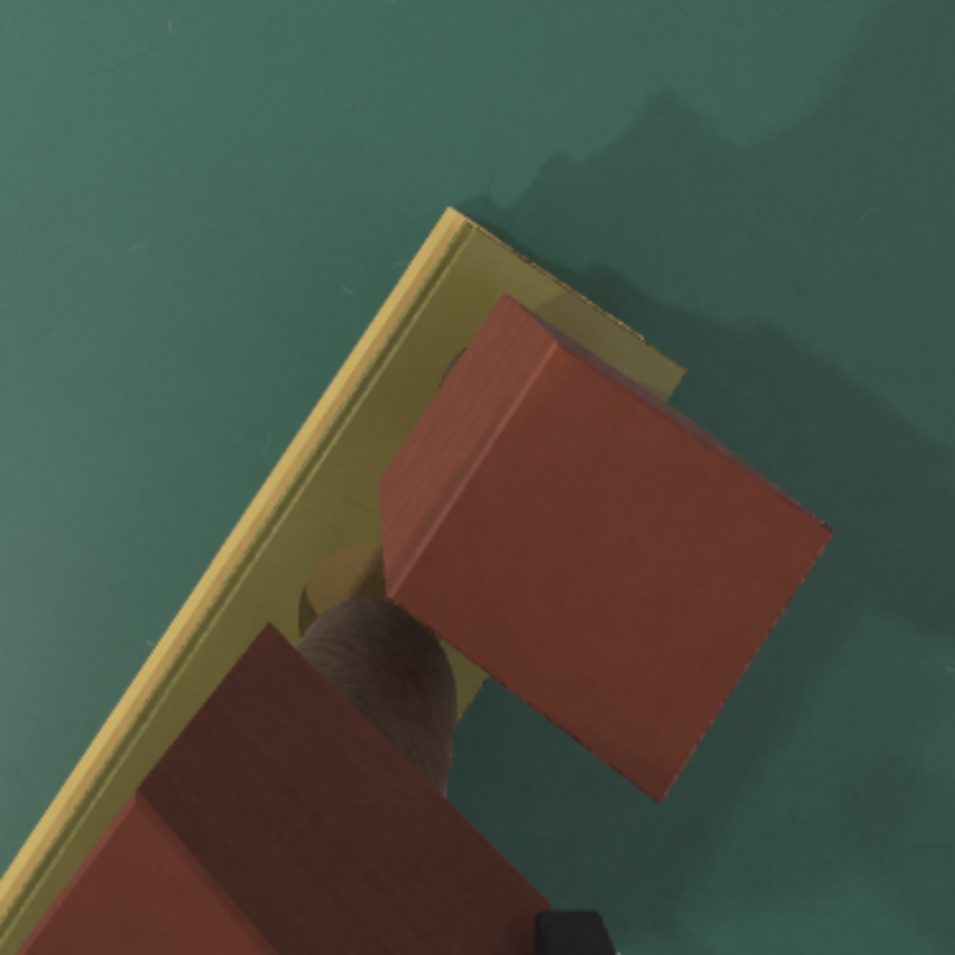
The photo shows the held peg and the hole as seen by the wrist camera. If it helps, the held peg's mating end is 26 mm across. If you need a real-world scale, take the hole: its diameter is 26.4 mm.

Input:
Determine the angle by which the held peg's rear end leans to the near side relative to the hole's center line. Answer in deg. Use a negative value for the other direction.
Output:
9
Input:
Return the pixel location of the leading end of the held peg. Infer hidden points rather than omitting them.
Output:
(373, 690)
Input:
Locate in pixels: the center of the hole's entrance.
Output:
(371, 621)
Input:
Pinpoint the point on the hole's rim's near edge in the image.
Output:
(368, 544)
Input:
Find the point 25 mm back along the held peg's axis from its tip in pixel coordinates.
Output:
(348, 756)
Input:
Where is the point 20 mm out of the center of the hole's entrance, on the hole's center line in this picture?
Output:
(372, 678)
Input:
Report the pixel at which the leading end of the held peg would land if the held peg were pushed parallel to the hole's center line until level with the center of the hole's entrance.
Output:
(370, 620)
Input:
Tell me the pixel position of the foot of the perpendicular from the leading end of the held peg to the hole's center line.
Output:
(373, 691)
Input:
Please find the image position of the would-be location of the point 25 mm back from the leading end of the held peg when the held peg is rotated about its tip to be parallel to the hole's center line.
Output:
(376, 791)
